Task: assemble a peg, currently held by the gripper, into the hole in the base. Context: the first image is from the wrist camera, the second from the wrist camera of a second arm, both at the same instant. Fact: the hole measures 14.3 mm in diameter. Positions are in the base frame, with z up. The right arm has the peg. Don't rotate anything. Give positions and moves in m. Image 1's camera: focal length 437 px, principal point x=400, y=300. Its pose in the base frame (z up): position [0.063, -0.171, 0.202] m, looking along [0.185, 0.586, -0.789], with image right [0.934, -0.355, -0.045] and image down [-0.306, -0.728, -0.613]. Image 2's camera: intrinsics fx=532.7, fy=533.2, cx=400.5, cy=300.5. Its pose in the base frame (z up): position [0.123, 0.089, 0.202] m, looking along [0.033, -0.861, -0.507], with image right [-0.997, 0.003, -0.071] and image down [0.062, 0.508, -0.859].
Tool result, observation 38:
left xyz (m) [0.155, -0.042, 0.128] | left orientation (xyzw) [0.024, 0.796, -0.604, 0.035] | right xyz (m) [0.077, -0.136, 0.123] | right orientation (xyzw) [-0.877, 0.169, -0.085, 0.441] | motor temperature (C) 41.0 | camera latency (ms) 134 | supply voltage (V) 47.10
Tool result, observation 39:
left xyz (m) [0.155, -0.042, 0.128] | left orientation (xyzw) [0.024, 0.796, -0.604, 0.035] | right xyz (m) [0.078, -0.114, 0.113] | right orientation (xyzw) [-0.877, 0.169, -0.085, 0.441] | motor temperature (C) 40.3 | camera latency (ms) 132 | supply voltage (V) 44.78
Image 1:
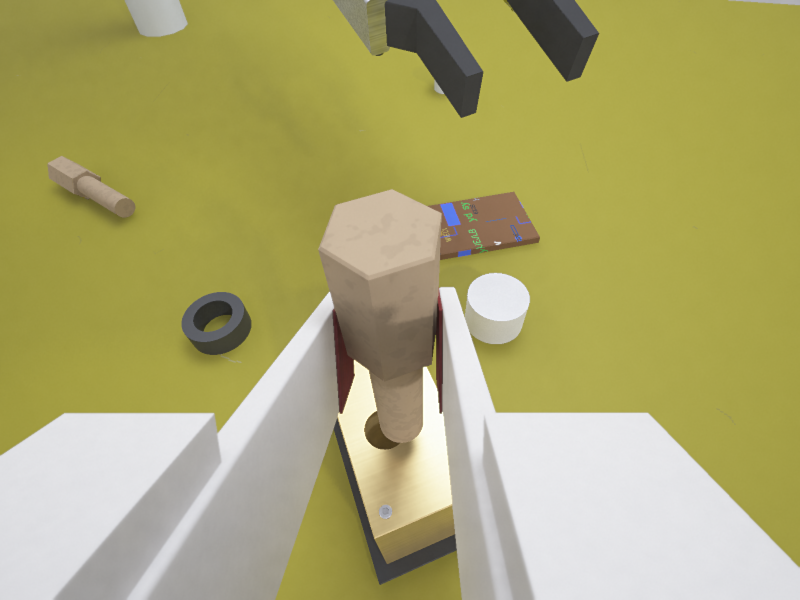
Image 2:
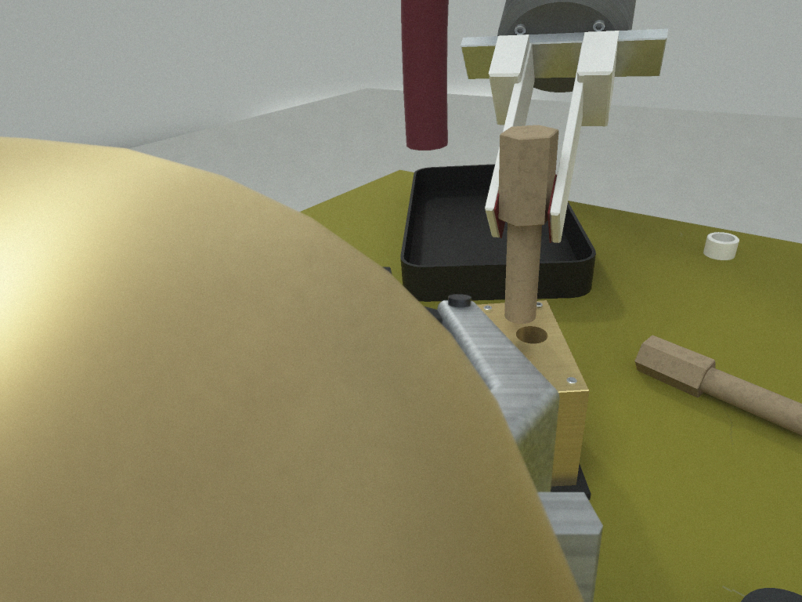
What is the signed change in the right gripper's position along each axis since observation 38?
[0.001, 0.022, -0.010]
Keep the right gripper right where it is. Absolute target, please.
[0.078, -0.114, 0.113]
